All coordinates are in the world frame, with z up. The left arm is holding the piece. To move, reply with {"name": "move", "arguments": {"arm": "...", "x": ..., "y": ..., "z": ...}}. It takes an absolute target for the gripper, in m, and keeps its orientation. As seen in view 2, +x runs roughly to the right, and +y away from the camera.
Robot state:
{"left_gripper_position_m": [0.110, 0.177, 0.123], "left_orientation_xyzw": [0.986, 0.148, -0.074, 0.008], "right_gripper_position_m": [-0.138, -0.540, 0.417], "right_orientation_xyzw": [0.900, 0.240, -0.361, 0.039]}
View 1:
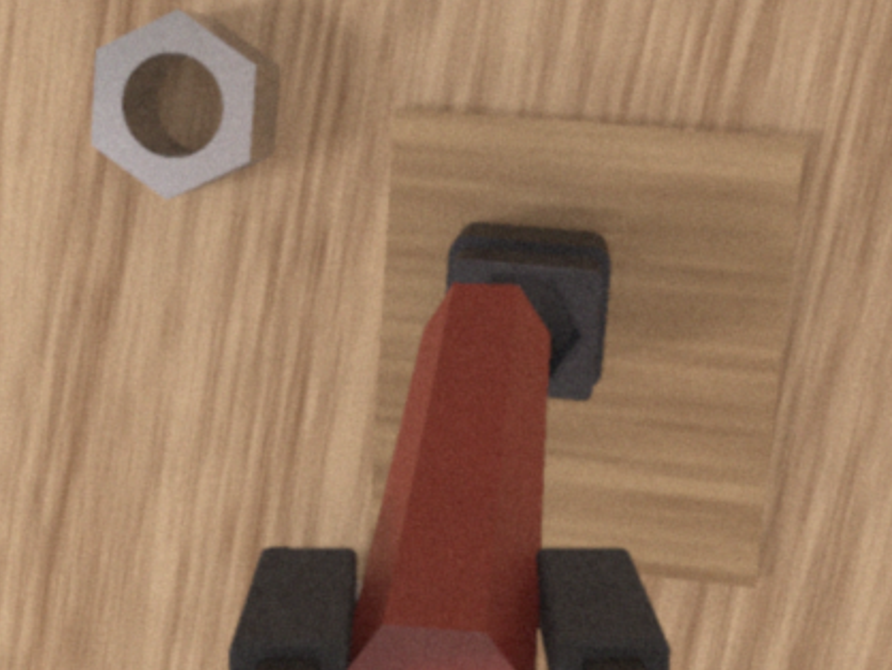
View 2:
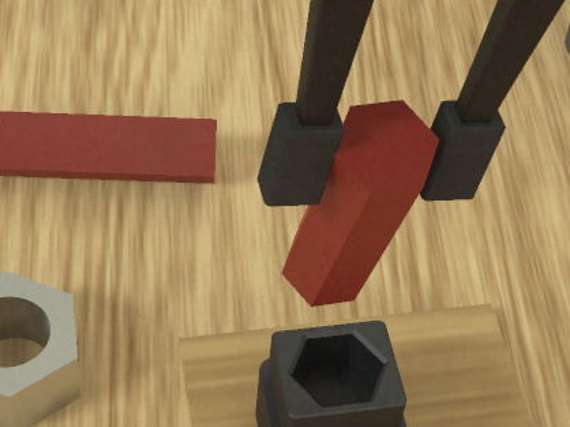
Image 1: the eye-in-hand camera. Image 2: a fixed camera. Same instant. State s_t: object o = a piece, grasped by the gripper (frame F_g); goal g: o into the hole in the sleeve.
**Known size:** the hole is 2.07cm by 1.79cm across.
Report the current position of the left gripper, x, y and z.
[0.110, 0.177, 0.123]
